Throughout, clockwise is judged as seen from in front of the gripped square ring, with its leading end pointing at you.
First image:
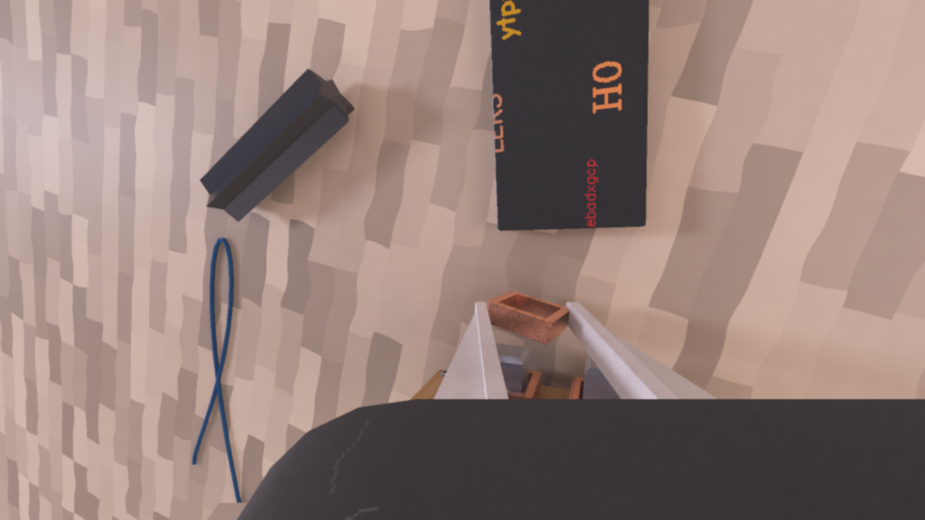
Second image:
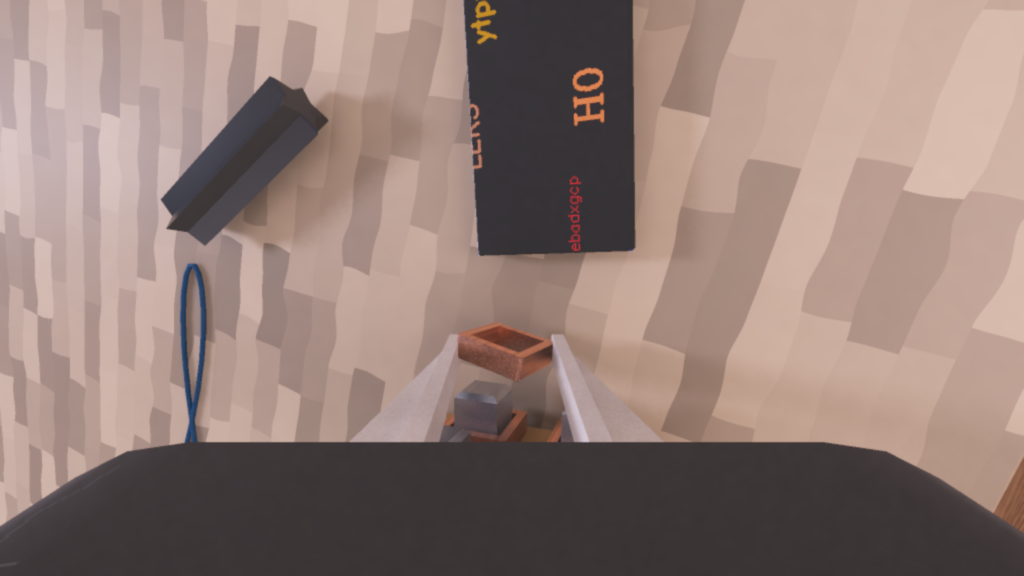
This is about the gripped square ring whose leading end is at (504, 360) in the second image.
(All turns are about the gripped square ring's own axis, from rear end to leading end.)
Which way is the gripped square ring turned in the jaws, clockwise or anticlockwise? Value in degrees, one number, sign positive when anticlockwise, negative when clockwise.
31

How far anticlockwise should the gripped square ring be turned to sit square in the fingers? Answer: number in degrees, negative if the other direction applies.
-31
